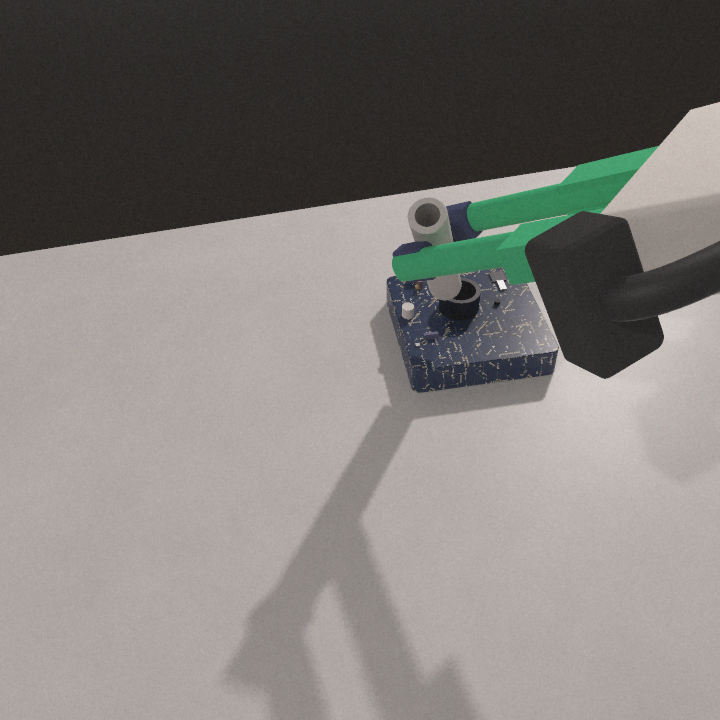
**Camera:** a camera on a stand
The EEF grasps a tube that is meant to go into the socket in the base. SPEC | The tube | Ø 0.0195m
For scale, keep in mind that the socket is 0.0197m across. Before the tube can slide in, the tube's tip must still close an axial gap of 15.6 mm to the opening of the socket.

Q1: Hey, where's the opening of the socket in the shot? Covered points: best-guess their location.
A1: (460, 290)

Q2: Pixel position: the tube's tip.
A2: (445, 284)

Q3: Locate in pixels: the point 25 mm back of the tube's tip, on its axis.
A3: (441, 269)

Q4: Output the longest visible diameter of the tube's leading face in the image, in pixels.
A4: 33

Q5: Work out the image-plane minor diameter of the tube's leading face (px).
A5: 30

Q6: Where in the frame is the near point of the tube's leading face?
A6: (445, 300)

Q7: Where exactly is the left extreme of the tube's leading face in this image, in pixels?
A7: (429, 284)

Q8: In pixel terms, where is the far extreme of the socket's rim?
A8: (460, 280)

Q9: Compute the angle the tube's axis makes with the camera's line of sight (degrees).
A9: 21

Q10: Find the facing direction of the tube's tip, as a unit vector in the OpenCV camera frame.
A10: [0.19, 0.26, 0.95]

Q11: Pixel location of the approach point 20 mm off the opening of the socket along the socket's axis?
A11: (462, 264)

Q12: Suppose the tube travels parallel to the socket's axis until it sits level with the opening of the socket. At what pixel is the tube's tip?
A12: (443, 304)

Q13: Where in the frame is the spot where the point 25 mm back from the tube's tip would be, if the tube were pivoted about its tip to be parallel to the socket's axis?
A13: (447, 251)

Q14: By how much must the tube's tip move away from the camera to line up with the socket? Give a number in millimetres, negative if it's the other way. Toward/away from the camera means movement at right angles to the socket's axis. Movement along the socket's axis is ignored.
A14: 15.2

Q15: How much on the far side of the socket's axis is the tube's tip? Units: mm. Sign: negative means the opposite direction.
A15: -15.2

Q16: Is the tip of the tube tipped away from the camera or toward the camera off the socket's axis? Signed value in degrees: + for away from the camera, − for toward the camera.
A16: 31

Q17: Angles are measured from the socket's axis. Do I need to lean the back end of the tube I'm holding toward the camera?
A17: No.

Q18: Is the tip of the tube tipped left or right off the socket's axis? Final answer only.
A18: Right

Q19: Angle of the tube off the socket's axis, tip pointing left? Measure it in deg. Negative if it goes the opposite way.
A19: -6

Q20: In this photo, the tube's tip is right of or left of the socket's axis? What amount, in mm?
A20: 9.3 mm left

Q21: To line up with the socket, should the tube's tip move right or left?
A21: Right
